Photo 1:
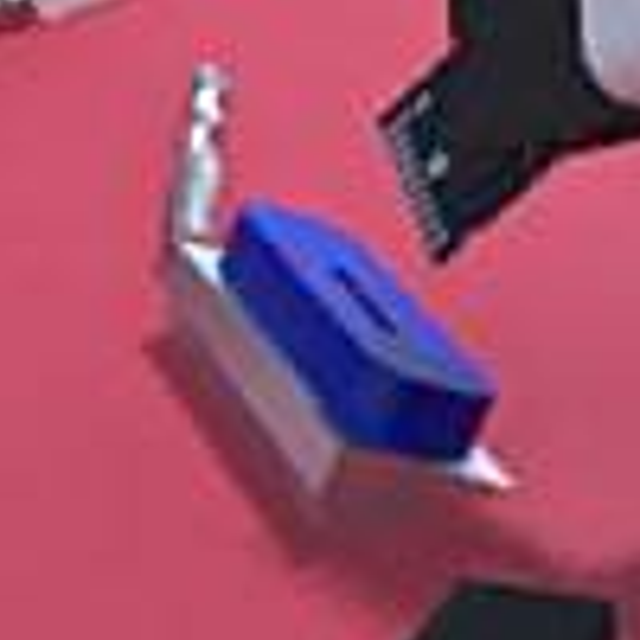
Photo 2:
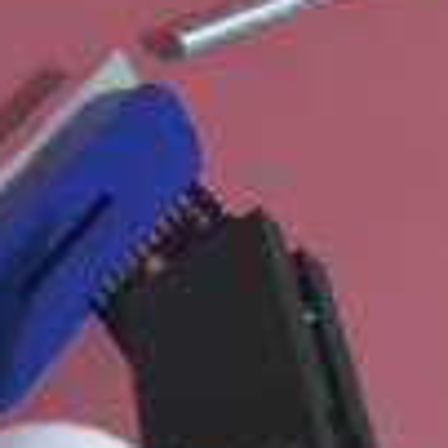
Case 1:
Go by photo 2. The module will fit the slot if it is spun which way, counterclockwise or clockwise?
clockwise
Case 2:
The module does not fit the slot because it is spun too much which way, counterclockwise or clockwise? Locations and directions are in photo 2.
counterclockwise
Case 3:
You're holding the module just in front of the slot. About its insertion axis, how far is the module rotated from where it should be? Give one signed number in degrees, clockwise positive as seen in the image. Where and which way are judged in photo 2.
-20°
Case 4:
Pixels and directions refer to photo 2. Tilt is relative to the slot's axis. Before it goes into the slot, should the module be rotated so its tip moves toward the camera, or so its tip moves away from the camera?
It should be rotated so its tip moves toward the camera.
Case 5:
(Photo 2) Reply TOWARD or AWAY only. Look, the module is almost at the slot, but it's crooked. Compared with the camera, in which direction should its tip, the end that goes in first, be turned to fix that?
TOWARD
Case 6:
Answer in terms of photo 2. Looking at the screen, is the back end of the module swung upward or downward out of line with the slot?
downward
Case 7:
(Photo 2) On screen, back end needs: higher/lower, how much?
Higher, 24°
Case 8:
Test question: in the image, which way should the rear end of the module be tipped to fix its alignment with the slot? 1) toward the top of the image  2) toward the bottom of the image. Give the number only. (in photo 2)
1
